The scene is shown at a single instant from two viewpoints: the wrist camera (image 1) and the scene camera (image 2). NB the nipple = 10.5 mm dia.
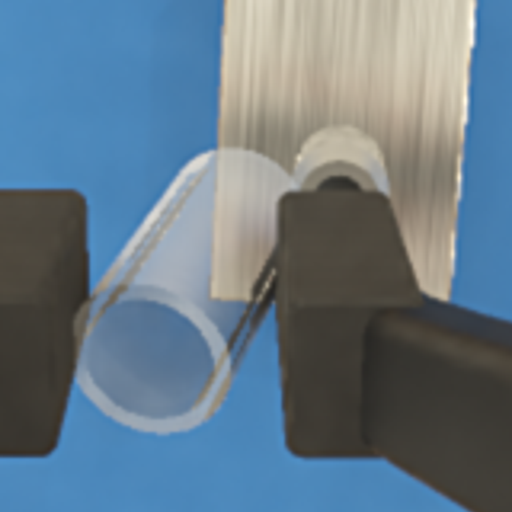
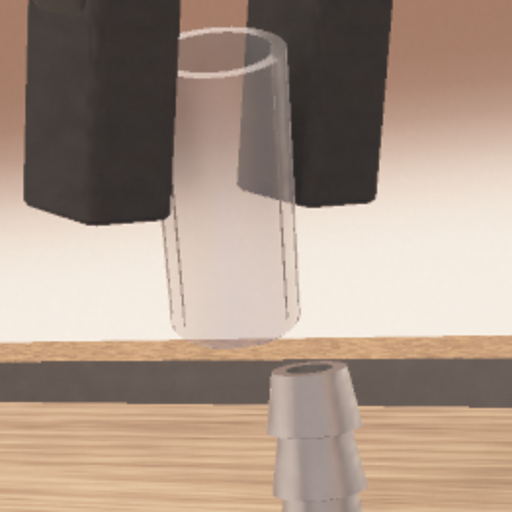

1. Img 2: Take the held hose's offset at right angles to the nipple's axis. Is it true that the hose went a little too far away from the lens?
No

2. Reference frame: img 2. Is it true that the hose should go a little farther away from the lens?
Yes

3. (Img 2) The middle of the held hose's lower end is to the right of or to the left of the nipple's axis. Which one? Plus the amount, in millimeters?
left, 7.3 mm

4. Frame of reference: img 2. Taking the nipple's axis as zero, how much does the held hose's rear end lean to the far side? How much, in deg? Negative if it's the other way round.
-19

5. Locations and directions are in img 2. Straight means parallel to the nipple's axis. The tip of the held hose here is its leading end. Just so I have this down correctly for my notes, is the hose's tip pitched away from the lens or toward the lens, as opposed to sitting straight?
Away

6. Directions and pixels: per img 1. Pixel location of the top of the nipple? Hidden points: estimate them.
[338, 201]

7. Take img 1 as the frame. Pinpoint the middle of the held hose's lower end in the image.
[239, 213]

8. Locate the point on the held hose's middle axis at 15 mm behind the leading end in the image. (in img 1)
[196, 282]

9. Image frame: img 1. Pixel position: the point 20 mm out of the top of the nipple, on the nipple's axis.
[338, 231]

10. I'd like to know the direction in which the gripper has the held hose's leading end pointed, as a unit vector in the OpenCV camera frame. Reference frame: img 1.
[0.24, -0.45, 0.86]

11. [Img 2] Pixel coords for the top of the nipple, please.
[309, 368]

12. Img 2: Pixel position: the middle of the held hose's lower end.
[235, 318]

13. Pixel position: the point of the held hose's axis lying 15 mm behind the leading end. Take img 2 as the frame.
[225, 185]

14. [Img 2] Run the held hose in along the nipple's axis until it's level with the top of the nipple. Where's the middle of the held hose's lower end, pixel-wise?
[242, 385]

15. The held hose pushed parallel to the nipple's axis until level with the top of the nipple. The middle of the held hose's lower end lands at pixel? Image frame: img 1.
[243, 203]
